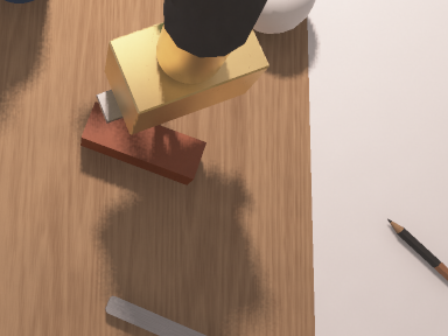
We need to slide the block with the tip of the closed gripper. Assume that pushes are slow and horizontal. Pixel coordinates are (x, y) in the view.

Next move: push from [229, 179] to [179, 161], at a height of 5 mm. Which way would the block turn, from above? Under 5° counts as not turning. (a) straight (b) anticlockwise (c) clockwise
a
